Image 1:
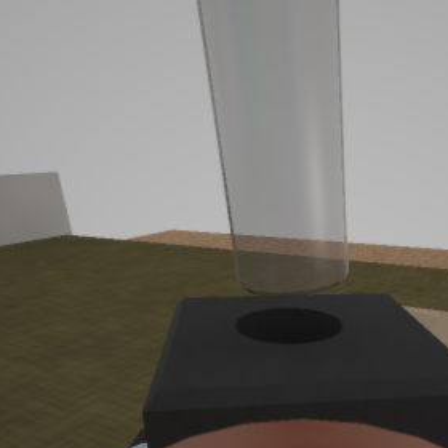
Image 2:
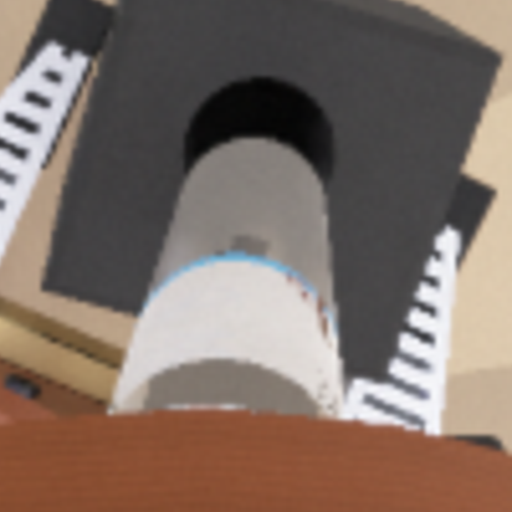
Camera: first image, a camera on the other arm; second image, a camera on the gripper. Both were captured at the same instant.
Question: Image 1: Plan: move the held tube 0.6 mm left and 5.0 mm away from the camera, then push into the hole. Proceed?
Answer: No. Swing the held tube's rear end 5° right and 2° away from the camera, pivoting on its leading end. Then make that move, and push it straight in.
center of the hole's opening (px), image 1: (289, 324)
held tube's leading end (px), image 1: (293, 281)
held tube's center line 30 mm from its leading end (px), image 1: (273, 54)
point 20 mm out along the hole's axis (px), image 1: (289, 204)
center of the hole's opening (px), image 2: (259, 153)
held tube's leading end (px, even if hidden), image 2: (252, 208)
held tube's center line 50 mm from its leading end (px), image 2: (237, 338)
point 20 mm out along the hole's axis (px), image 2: (273, 189)
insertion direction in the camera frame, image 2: [-0.04, -0.30, 0.95]
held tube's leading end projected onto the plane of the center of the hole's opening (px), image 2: (247, 191)
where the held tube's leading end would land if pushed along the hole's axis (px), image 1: (292, 334)
